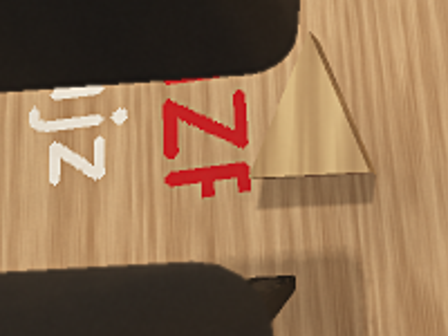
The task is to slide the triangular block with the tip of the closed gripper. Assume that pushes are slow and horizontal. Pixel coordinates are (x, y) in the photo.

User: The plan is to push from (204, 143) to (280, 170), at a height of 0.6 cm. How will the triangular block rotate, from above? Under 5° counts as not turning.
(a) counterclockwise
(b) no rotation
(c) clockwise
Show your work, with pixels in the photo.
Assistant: In the photo, it goes mostly right.
The center of mass is at (314, 127).
The push's line passes below the center of mass.
Pushing right, below the center of mass, turns it counterclockwise.
Answer: a
